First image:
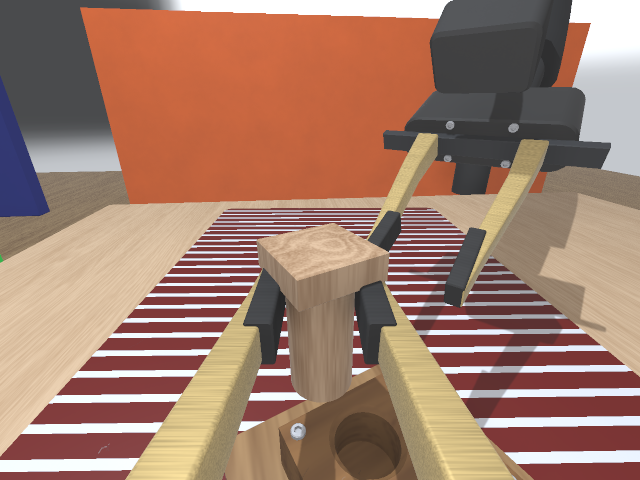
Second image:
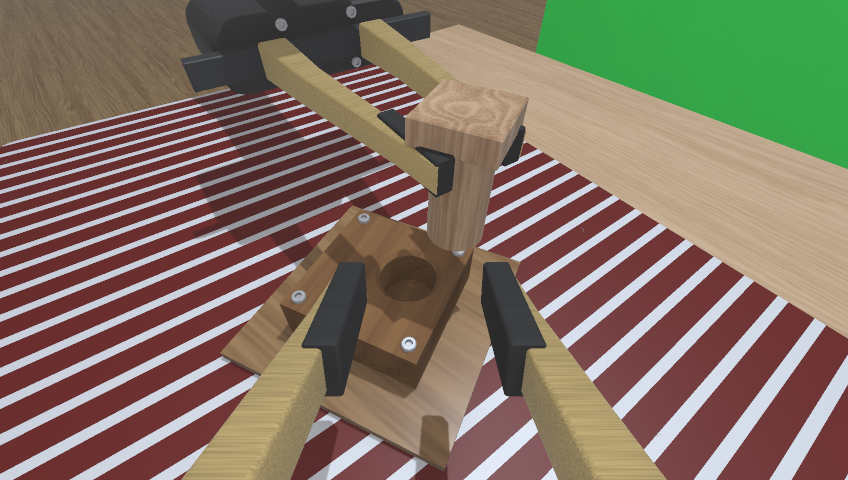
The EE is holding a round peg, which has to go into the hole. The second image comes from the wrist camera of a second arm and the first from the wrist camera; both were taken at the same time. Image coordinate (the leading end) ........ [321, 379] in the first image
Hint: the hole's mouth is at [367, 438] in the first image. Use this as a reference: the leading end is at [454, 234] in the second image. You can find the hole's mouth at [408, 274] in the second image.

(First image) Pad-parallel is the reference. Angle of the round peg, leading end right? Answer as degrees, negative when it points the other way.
1

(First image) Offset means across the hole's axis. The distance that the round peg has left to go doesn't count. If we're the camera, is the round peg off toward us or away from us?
away from us

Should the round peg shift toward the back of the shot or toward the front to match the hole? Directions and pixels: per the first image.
Toward the front
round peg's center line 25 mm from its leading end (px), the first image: [320, 323]
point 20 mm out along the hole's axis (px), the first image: [371, 399]
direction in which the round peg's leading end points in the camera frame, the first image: [0.01, 0.92, 0.39]
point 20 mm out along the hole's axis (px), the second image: [407, 241]
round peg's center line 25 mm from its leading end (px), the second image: [460, 183]
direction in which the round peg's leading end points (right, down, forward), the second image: [-0.03, 0.69, 0.72]
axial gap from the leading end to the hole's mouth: 20.7 mm
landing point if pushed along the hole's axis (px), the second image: [450, 267]
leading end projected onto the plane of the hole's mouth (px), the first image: [321, 419]

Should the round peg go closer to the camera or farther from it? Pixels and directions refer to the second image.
Closer

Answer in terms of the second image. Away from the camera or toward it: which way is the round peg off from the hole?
away
